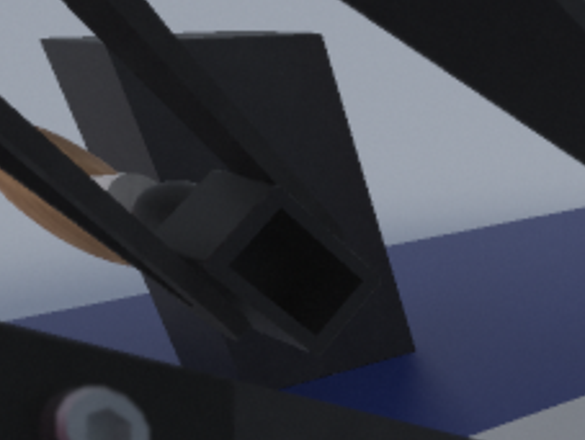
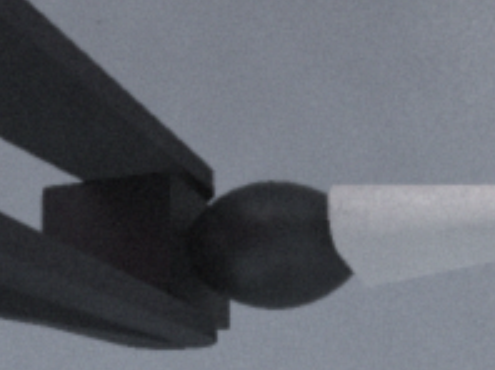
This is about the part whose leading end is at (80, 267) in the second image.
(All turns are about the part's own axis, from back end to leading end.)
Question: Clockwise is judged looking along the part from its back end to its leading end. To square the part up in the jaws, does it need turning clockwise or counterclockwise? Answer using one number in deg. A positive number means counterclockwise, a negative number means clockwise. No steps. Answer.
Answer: +5
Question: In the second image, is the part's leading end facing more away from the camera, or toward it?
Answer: away
